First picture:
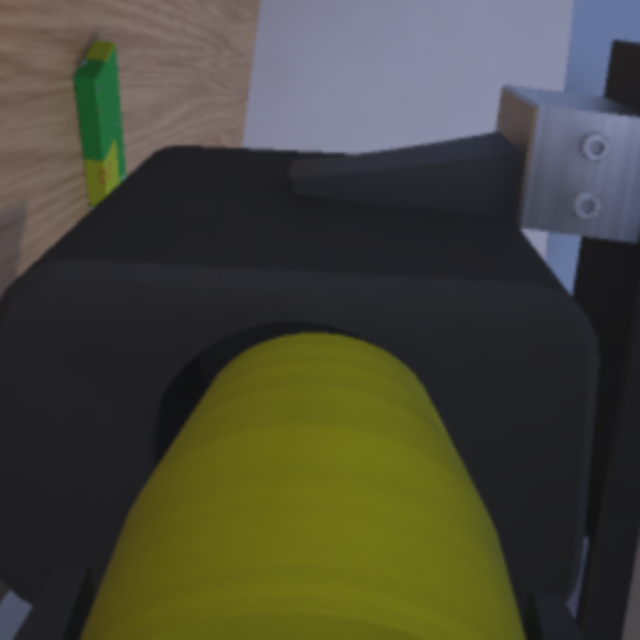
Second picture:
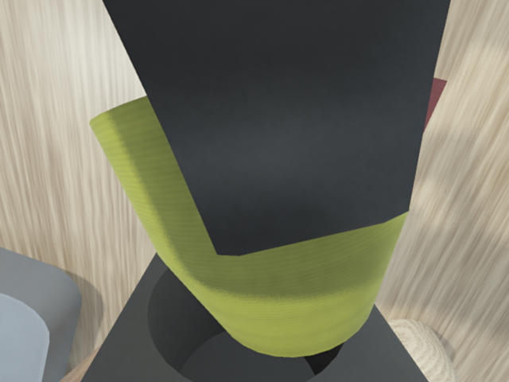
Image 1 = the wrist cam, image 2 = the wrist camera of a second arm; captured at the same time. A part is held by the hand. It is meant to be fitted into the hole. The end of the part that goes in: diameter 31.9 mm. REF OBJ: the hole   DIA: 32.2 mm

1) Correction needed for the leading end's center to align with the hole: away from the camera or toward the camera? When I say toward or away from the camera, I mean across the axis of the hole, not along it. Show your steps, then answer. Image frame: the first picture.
The first picture: leading end at (318, 427), hole at (294, 464)
The second picture: leading end at (289, 280), hole at (249, 286)
Let g be the gap along the axis, d the offset away from the first picture's camera, and s the offset to the right in the first picture
s ≈ 2.3 mm
In the first picture it looks -3.4 mm out along the axis: 0.58 g + 0.82 d - 0.02 s = -3.4
In the second picture it looks 1.0 mm out along the axis: 0.75 g - 0.03 d - 0.66 s = 1.0
Solving: g = 3.1 mm, d = -6.3 mm
Final answer: away

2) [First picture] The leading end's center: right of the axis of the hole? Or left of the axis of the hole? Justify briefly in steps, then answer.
Leading end at (318, 427), hole at (294, 464)
Gap along the axis ≈ 3.1 mm
Pushed straight in, it lands at (318, 410)
Its miss has a component of 21.2 px right
Scale that way ≈ 9.32 px/mm
Offset = 21.2 / 9.32 = 2.3 mm
Final answer: right

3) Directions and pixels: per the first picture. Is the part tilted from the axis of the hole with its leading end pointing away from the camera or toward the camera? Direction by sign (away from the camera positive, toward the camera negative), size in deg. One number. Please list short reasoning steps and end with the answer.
Leading end at (318, 427)
10 mm back along its center line: (313, 520)
If it were straight, that would be at (315, 497)
The difference has a component of 26.0 px away from the camera
At about 10.55 px/mm, that's 26.0 / 10.55 = 2.5 mm
Its tail end leans asin(2.5 / 10) = 14° that way, so its leading end points toward the camera
Final answer: -14
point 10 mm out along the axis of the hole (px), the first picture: (288, 536)
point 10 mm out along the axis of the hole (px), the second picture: (250, 235)
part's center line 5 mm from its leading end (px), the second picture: (284, 254)
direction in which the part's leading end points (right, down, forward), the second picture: [0.23, 0.92, 0.32]
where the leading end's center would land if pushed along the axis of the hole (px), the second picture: (288, 296)

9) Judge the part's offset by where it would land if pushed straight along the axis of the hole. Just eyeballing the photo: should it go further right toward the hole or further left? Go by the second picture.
It should go further left.

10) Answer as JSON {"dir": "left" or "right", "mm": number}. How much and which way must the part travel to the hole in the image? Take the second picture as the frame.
{"dir": "left", "mm": 6.6}

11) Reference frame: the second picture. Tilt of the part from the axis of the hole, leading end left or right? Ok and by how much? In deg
right, 14°

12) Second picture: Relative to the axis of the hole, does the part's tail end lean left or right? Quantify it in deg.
left, 14°
